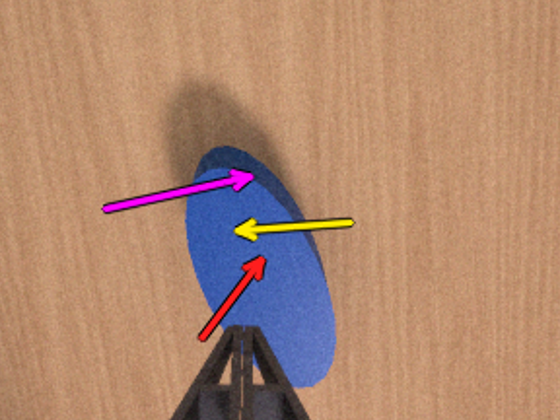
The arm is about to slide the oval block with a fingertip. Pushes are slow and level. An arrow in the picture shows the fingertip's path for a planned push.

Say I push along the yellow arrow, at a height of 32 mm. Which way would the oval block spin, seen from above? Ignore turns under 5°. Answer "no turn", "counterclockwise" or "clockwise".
counterclockwise
